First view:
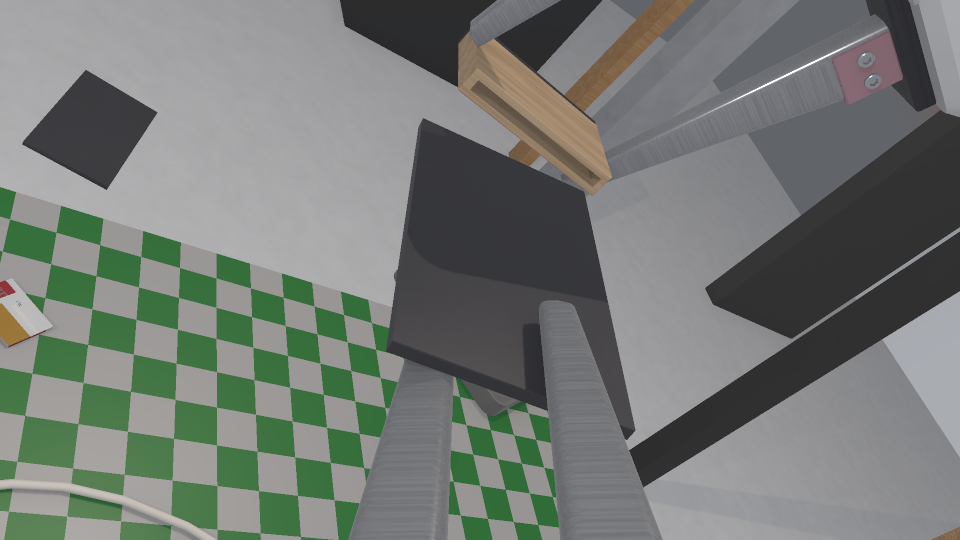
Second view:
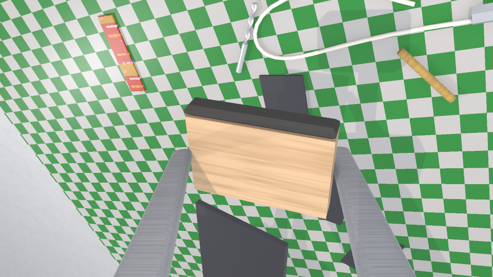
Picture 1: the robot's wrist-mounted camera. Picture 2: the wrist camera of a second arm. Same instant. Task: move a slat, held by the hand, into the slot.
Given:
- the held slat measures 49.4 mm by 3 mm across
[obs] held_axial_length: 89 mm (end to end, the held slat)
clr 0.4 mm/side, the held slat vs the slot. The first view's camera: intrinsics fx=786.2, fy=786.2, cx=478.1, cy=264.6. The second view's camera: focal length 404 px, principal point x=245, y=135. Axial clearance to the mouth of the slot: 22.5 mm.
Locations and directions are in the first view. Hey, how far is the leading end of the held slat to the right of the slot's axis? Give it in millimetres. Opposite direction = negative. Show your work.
Tip at x=503, y=159, slot at x=538, y=136
Gap along the axis ≈ 22.5 mm
Pushed straight in, it lands at x=500, y=122
Its miss has a component of 35.8 px to the left
Scale that way ≈ 3.38 px/mm
Offset = 35.8 / 3.38 = 10.6 mm
=> -10.6
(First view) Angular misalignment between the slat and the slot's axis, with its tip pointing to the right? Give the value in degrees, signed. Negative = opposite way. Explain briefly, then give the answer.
Tip at x=503, y=159
50 mm back along its center line: x=509, y=266
If it were straight, that would be at x=513, y=269
The difference has a component of 3.4 px to the left
At about 4.54 px/mm, that's 3.4 / 4.54 = 0.7 mm
Its rear end leans asin(0.7 / 50) = 1° that way, so its tip points to the right
=> 1
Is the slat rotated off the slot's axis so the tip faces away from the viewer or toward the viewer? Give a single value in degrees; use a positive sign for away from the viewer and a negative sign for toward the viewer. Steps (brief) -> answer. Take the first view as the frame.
Tip at x=503, y=159
50 mm back along its center line: x=509, y=266
If it were straight, that would be at x=513, y=269
The difference has a component of 3.4 px toward the viewer
At about 3.64 px/mm, that's 3.4 / 3.64 = 0.9 mm
Its rear end leans asin(0.9 / 50) = 1° that way, so its tip points away from the viewer
=> 1
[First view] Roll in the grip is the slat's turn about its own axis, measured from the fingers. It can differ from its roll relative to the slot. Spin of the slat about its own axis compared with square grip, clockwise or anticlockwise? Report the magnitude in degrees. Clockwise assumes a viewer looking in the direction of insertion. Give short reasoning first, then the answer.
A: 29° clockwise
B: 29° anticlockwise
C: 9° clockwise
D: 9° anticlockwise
Across its tip, its midline runs from x=420, y=122 to x=581, y=195
Square in the fingers, that would run from x=413, y=162 to x=594, y=157
So it's rolled about 29° clockwise
=> A
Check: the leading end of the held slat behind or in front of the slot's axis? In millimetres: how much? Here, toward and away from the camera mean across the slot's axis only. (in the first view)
6.0 mm in front
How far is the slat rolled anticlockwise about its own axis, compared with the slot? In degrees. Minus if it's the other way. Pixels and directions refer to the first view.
14
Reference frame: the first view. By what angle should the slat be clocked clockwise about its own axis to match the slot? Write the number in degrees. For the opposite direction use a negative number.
14
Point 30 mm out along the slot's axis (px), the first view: x=546, y=187
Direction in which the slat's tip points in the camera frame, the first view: [0.00, -0.58, 0.81]
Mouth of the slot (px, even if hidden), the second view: x=260, y=196
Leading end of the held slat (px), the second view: x=239, y=221
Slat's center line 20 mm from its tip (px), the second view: x=239, y=249
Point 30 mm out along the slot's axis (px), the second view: x=260, y=245
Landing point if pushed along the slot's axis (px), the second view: x=237, y=184
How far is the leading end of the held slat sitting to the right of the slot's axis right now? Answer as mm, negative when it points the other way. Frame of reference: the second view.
-9.4
